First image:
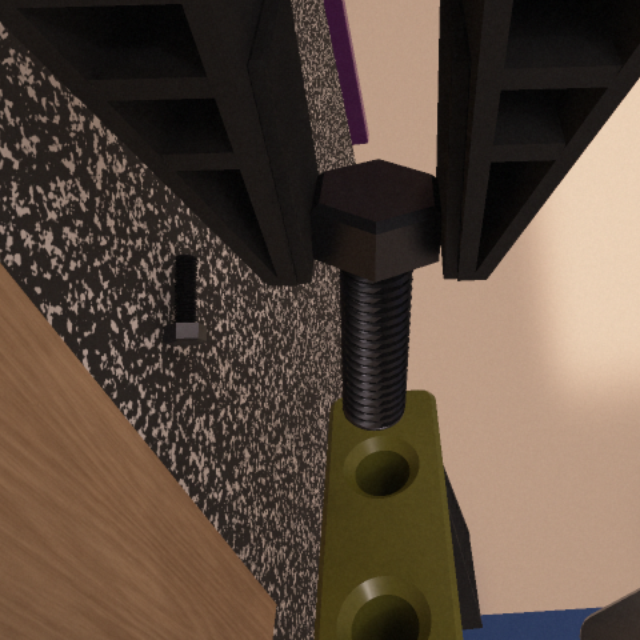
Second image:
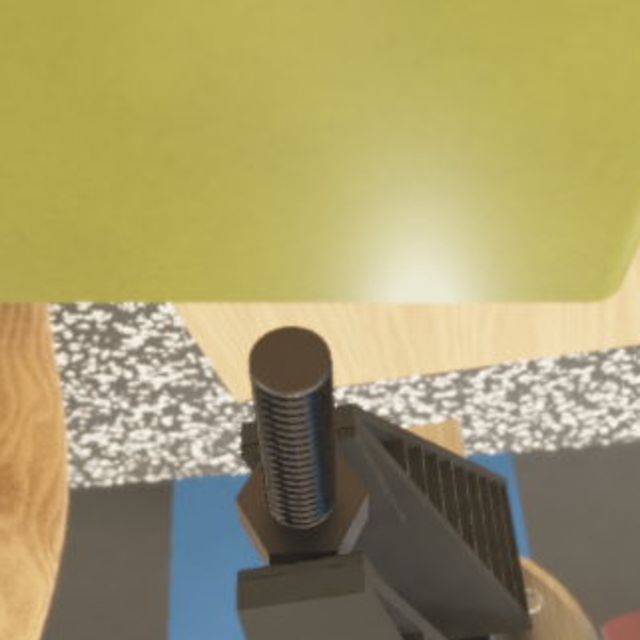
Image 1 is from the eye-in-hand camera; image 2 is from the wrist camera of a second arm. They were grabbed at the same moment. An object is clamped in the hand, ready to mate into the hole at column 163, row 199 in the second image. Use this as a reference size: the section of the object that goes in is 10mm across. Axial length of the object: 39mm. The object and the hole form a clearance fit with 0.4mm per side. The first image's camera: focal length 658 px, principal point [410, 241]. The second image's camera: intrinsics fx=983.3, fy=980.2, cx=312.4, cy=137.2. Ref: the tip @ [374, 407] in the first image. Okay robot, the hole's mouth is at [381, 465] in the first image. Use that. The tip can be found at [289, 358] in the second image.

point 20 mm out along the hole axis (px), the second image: [184, 311]
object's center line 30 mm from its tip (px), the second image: [301, 490]
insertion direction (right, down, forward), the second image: [0.00, -0.66, -0.75]
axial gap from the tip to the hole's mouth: 27.5 mm
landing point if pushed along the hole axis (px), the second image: [284, 213]
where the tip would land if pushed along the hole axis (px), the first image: [391, 517]

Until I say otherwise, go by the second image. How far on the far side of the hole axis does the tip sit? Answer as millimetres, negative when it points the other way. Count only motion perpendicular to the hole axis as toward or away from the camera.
-3.2

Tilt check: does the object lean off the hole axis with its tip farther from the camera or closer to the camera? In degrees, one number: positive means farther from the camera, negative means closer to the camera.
7

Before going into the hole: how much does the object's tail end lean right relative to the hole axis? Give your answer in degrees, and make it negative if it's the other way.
1
